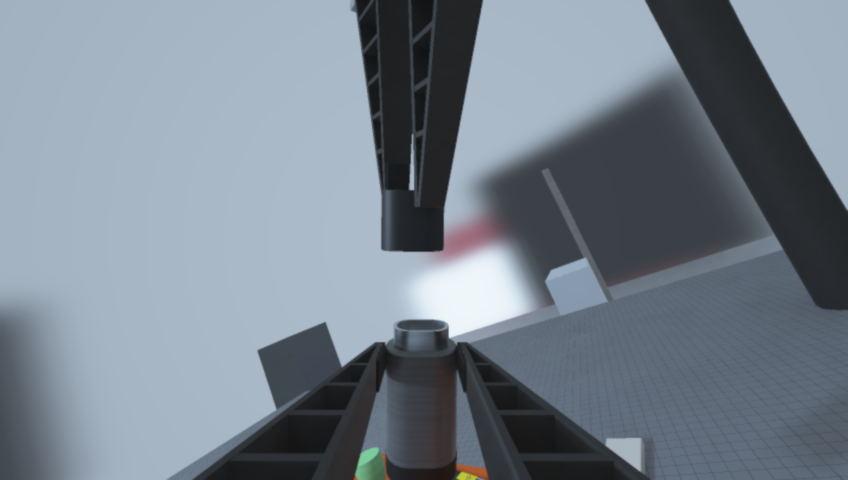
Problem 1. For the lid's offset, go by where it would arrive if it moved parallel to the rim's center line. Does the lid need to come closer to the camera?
Yes.
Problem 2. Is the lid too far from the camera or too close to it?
Too far from the camera, by 3 mm.
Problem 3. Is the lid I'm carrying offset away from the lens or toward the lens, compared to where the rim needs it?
It's offset away from the lens.
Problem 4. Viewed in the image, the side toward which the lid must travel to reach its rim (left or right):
Right
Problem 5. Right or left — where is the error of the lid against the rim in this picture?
Left
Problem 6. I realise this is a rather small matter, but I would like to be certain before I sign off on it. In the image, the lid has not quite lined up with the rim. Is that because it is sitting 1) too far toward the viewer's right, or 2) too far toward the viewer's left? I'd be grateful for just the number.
2
